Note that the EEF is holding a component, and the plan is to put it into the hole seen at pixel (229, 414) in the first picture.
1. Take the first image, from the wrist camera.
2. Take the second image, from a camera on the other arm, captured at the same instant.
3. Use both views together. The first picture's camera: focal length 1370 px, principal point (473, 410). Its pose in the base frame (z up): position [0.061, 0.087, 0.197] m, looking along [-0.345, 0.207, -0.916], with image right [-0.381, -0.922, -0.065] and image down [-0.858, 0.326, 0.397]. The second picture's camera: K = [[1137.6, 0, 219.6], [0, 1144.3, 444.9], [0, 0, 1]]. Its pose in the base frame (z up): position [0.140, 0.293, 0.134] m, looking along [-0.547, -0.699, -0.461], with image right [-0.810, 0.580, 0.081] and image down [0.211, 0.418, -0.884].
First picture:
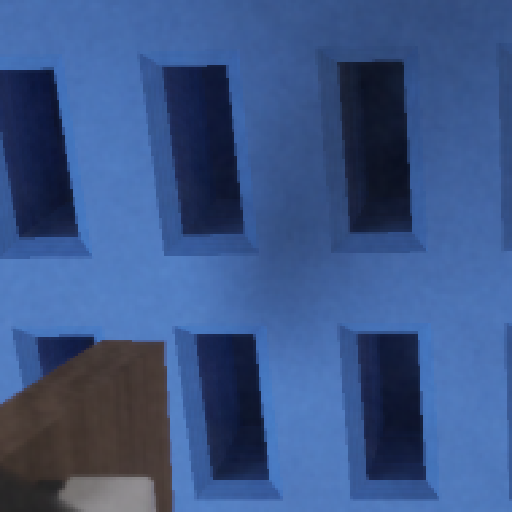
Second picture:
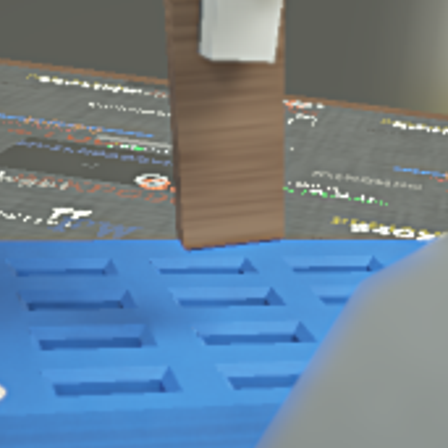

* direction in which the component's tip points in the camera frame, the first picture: [0.11, -0.28, 0.95]
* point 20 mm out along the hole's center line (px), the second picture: (264, 224)
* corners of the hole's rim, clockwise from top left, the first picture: (190, 340), (251, 339), (266, 486), (208, 486)
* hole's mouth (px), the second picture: (253, 332)
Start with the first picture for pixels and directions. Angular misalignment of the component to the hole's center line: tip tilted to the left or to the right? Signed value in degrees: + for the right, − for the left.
+2
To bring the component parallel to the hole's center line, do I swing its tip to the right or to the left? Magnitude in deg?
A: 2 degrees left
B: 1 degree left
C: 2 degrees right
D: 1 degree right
A
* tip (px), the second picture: (230, 241)
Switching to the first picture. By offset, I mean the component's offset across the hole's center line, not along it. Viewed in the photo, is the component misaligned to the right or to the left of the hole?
Left
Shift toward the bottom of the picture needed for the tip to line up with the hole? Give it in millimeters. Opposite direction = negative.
+7
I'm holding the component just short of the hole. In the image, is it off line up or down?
up
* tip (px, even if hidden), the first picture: (141, 424)
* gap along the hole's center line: 18 mm
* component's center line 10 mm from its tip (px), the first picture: (104, 455)
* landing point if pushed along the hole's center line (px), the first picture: (189, 357)
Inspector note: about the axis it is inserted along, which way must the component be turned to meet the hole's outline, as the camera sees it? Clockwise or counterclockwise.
counterclockwise
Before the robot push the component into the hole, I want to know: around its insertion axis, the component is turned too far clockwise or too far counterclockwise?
Too far clockwise
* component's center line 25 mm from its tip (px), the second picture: (226, 90)
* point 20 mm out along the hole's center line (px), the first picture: (183, 495)
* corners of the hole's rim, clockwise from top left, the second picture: (200, 326), (294, 324), (306, 338), (210, 341)
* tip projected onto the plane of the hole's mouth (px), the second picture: (221, 341)
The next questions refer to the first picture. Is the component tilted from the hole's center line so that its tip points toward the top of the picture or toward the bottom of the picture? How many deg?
down, 7 degrees
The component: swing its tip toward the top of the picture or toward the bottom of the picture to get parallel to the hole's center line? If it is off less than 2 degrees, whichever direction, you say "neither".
up
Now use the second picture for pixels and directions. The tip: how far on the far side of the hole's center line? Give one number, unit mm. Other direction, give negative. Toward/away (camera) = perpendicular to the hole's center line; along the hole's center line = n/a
-6
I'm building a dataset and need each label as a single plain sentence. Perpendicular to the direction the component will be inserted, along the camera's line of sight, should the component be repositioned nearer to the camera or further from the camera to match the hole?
It should be repositioned further from the camera.
